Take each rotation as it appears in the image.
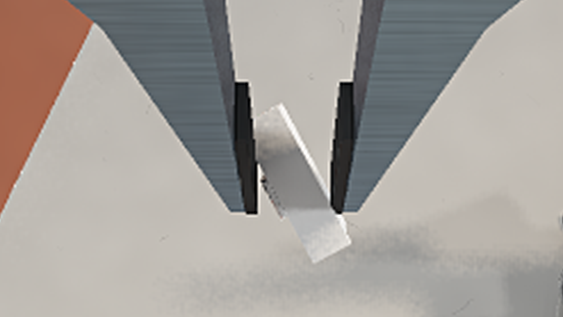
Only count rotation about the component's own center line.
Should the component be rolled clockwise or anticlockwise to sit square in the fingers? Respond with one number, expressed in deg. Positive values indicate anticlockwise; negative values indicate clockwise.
-28.9
